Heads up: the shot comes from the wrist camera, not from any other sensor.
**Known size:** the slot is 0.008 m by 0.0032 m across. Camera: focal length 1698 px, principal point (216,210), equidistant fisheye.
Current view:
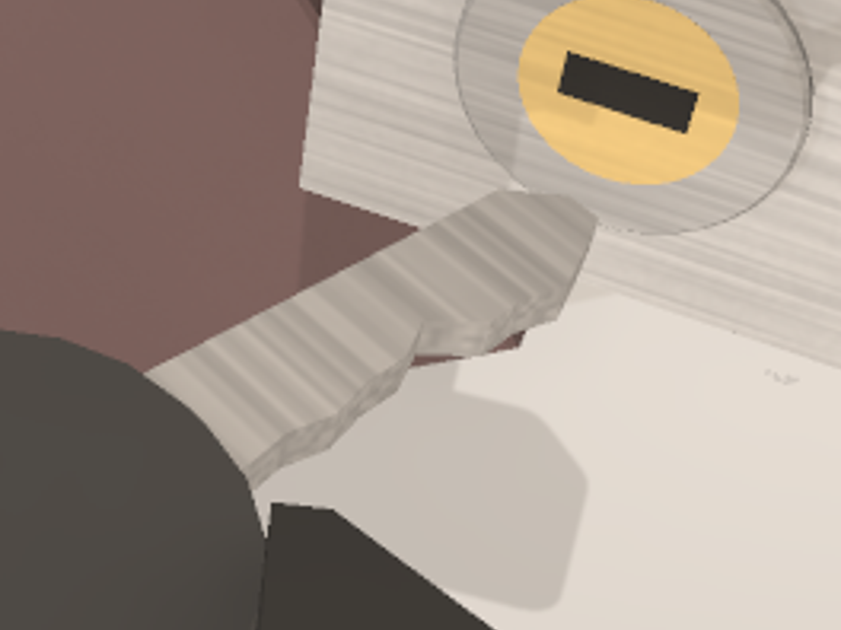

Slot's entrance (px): (627,92)
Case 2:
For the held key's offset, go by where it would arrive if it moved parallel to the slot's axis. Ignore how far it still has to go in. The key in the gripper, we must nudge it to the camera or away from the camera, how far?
To the camera, 1.3 mm.
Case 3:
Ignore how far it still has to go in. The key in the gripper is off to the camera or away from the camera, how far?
Away from the camera, 1.3 mm.
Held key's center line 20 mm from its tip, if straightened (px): (470,492)
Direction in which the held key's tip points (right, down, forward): [0.76, -0.36, 0.54]
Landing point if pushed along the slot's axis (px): (622,109)
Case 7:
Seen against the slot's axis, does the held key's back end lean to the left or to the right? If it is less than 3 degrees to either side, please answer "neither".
Left
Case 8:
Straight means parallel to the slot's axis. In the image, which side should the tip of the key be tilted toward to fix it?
Left
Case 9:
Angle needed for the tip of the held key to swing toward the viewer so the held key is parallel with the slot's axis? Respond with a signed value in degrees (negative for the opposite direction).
2
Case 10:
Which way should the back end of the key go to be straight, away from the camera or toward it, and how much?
Away from the camera, 2 degrees.
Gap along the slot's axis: 10.9 mm
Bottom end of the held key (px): (578,223)
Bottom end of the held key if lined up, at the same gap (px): (583,206)
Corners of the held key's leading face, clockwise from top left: (568,195), (599,218), (588,252), (558,229)
